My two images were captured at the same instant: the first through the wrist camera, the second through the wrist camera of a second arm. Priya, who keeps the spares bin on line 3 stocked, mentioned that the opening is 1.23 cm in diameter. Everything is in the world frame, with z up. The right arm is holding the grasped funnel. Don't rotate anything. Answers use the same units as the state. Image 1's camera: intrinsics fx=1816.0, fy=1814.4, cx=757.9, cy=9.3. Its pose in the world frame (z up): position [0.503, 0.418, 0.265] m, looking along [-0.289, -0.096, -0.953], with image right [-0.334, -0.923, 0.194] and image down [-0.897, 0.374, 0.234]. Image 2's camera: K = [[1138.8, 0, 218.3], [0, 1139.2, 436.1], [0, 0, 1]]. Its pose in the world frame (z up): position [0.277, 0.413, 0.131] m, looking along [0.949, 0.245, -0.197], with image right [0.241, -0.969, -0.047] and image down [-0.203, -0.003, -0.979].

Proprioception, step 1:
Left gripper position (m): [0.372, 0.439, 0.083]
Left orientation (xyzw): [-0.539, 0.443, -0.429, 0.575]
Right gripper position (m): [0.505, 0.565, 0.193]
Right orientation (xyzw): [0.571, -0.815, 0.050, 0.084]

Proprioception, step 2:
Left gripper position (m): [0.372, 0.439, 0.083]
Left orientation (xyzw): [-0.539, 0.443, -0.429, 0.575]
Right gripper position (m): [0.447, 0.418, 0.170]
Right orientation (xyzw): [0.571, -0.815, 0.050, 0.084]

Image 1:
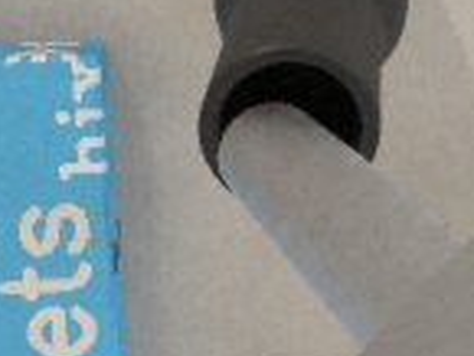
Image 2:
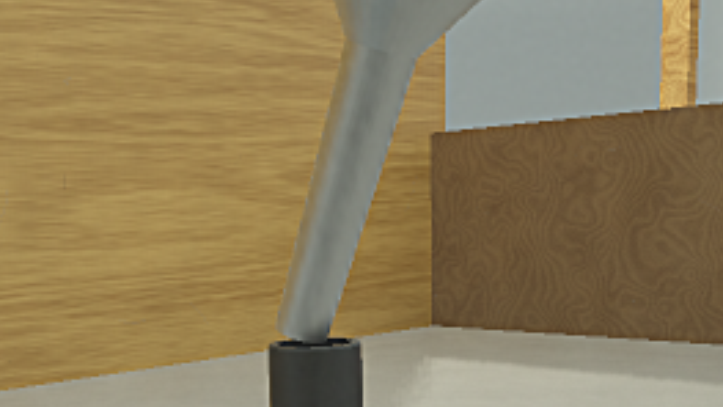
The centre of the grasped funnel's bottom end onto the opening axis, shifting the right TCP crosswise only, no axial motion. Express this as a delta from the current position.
[0.001, -0.002, 0.000]

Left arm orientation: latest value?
[-0.539, 0.443, -0.429, 0.575]

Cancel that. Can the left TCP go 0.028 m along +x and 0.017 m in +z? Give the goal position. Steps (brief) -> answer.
Now at [0.372, 0.439, 0.083]
Move by [0.028, 0.000, 0.017]
x: 0.372 + 0.028 = 0.400
y: 0.439 + 0.000 = 0.439
z: 0.083 + 0.017 = 0.100
Answer: [0.400, 0.439, 0.100]

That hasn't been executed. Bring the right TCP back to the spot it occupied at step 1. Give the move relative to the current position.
[0.058, 0.147, 0.023]
